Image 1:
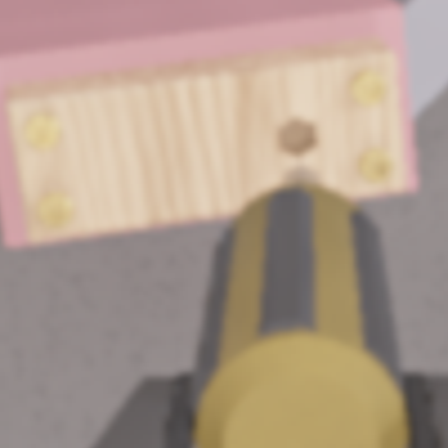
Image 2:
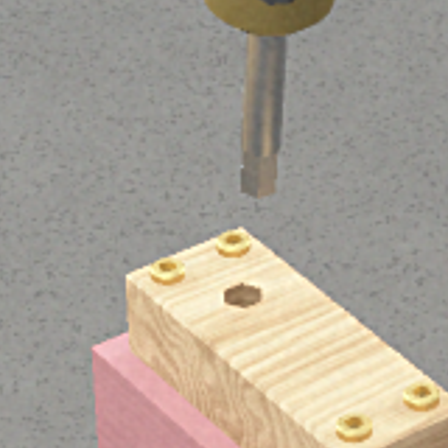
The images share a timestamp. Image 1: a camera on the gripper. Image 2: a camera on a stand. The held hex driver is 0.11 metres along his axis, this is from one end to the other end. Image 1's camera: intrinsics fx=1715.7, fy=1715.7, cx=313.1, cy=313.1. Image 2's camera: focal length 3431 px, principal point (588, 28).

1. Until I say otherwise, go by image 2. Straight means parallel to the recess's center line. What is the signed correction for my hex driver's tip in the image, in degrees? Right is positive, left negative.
4°
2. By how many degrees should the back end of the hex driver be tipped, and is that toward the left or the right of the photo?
4°, toward the left.
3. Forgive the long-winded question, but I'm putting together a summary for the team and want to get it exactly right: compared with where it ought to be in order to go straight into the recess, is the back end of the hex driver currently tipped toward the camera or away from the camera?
Toward
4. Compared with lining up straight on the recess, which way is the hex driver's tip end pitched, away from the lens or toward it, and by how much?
Away from the lens, 7°
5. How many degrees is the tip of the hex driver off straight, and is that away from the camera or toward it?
7°, away from the camera
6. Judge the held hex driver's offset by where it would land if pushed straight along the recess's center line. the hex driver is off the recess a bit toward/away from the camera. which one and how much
toward, 1.6 mm
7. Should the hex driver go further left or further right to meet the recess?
left
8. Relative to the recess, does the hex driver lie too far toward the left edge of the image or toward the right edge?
It lies too far toward the right edge.
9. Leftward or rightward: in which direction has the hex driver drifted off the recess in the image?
Rightward
